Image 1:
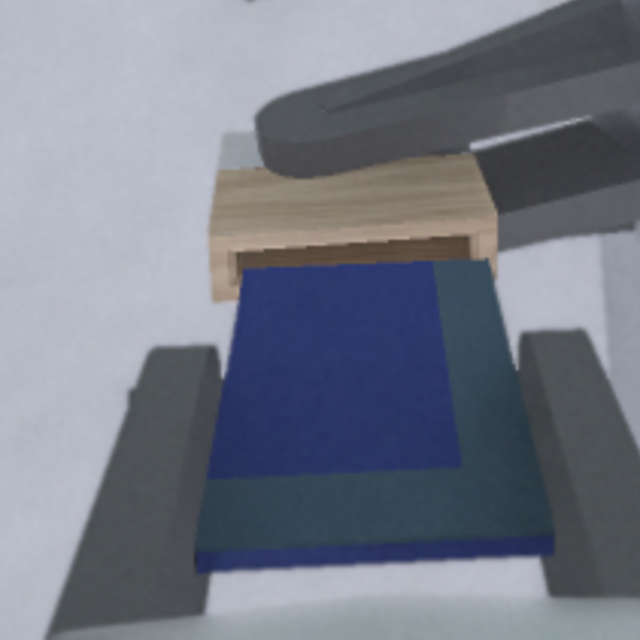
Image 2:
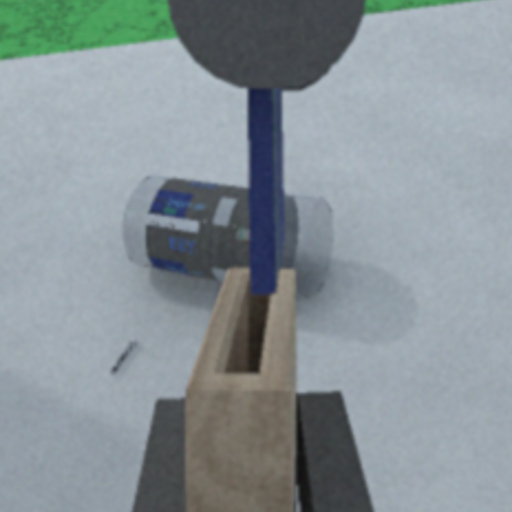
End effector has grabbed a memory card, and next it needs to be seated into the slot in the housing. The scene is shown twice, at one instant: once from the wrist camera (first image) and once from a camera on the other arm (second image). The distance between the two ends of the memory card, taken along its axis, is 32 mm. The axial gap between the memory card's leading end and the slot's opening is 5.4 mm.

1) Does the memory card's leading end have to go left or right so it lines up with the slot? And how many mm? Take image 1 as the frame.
1.0 mm left

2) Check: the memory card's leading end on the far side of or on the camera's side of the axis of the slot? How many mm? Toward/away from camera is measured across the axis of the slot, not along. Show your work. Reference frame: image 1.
Image 1: leading end at (367, 271), slot at (355, 259)
Image 2: leading end at (270, 261), slot at (252, 313)
Let g be the gap along the axis, d the offset away from image 1's camera, and s the offset to the right in image 1
s ≈ 1.0 mm
In image 1 it looks 1.3 mm out along the axis: 0.53 g + 0.85 d - 0.01 s = 1.3
In image 2 it looks 4.7 mm out along the axis: 0.94 g - 0.34 s = 4.7
Solving: g = 5.4 mm, d = -1.8 mm
=> 1.8 mm to the camera's side

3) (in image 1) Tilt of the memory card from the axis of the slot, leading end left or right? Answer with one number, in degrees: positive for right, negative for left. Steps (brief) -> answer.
Leading end at (367, 271)
30 mm back along its center line: (375, 529)
If it were straight, that would be at (401, 522)
The difference has a component of 27.0 px left
At about 14.71 px/mm, that's 27.0 / 14.71 = 1.8 mm
Its back end leans asin(1.8 / 30) = 3° that way, so its leading end points right
=> 3

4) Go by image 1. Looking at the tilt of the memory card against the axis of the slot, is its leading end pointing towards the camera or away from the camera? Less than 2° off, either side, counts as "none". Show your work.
If it were straight, the memory card would be seen about 33° from end-on
It's seen about 33° from end-on
Its back end leans 33 - 33 = 0°
=> none
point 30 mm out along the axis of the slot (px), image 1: (382, 485)
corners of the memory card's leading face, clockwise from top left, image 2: (266, 236), (285, 236), (276, 295), (250, 295)
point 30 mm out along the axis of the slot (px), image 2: (249, 5)
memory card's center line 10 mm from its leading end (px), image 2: (268, 156)
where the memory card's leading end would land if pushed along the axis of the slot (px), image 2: (271, 317)
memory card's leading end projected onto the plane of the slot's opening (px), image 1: (362, 242)

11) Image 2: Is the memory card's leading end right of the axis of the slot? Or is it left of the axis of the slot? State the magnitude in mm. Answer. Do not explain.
1.8 mm right

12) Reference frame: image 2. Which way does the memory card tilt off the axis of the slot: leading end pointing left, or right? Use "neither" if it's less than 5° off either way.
neither
